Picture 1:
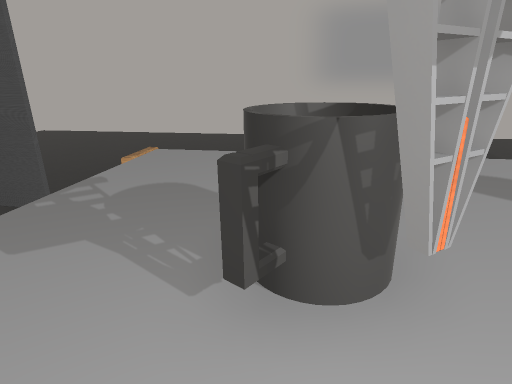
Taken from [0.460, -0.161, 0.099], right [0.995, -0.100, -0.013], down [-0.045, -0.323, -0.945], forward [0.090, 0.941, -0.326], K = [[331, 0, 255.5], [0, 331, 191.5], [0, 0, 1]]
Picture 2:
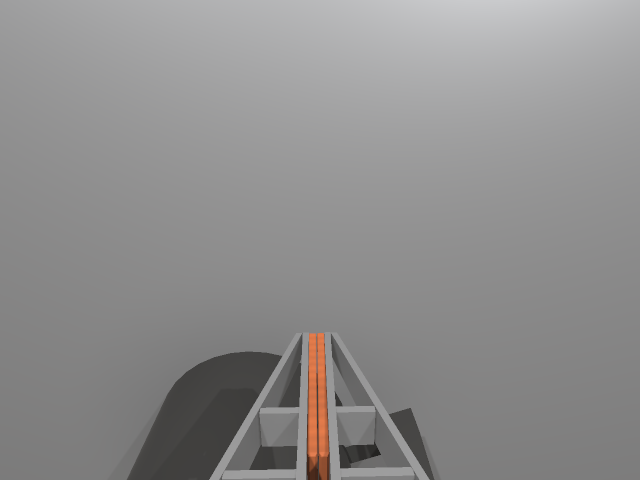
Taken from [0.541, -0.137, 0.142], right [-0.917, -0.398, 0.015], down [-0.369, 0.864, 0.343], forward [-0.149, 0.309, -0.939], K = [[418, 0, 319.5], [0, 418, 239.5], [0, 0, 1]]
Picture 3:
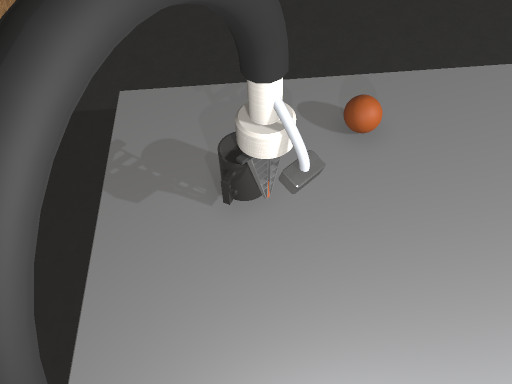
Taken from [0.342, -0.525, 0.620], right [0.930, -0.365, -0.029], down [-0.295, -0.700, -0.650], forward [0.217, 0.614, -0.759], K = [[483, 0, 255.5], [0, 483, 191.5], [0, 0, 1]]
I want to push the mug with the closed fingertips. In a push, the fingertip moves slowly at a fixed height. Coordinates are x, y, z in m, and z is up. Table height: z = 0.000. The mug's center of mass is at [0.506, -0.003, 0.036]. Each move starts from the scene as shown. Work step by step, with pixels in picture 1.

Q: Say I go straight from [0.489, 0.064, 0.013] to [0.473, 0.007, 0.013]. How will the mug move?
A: Center of mass: [314, 204]
Path: [266, 201] to [251, 238]
Looking along the push, its line passes 0.034 m right of the center of mass.
Pushing on the right turns it counterclockwise.
Answer: It slides, and turns counterclockwise by about 20° (seen from above).

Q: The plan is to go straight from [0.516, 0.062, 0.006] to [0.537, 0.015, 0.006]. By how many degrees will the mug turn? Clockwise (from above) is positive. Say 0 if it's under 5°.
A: Center of mass: [314, 204]
Path: [303, 209] to [354, 236]
Looking along the push, its line passes 0.036 m left of the center of mass.
Pushing on the left turns it clockwise.
Answer: 17
